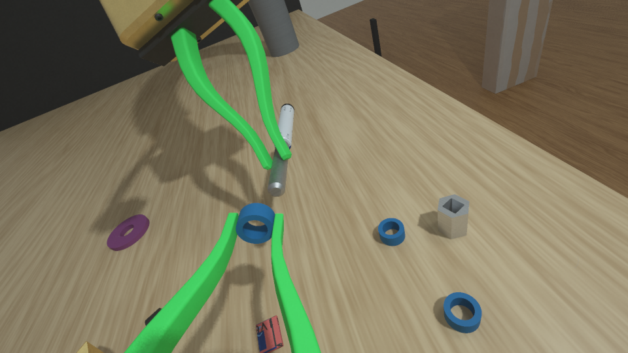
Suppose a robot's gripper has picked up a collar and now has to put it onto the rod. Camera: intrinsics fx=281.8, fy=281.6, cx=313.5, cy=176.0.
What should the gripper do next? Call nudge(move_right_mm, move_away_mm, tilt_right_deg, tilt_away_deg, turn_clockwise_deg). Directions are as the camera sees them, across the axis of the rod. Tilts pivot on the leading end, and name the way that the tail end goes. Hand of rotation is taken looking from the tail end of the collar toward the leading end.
nudge(7.4, -3.6, -1, 2, 0)
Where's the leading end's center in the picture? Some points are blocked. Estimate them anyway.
[257, 217]
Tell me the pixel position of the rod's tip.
[275, 191]
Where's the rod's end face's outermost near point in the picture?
[276, 187]
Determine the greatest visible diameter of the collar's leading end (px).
36
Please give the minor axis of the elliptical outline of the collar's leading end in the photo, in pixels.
28
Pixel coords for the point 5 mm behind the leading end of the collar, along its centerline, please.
[256, 223]
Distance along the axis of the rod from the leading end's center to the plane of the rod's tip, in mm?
19 mm
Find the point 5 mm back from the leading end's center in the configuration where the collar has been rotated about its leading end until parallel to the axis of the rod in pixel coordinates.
[256, 223]
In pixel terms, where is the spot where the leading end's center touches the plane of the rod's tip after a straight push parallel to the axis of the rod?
[262, 194]
